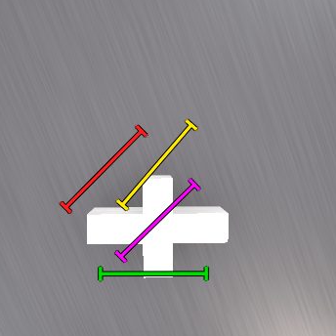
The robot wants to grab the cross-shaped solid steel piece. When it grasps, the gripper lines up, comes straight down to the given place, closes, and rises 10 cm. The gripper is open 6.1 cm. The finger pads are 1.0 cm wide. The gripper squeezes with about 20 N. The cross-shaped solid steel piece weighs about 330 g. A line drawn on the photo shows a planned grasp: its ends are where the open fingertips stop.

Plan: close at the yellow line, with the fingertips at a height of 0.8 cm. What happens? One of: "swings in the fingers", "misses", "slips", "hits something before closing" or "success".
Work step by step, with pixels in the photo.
Open fingertips: (122, 204) and (191, 124)
Way in: a finger hits the cross-shaped solid steel piece at (125, 216).
Answer: hits something before closing
